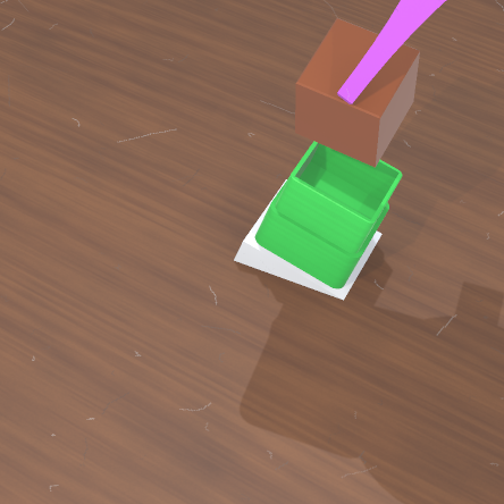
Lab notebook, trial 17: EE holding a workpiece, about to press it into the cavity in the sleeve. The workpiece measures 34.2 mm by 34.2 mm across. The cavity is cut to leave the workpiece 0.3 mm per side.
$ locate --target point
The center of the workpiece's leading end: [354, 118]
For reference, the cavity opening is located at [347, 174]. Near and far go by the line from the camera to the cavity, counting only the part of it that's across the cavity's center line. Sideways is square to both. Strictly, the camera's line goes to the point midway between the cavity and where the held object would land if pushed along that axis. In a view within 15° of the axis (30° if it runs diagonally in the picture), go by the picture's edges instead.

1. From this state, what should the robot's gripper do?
Swing the workpiece's tail end 12 deg right and 21 deg away from the camera, pivoting on its leading end. Shift the workpiece 8.1 mm right and 5.3 mm away from the camera. Then slide it straight in.
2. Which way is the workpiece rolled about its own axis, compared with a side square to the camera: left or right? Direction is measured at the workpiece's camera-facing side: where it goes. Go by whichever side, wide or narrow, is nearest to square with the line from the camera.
Left
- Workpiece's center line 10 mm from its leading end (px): [355, 104]
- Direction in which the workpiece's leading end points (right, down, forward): [0.11, 0.54, 0.83]
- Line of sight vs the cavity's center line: 50 deg
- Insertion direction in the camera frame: [-0.24, 0.70, 0.67]
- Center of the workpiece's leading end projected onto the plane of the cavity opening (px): [326, 172]
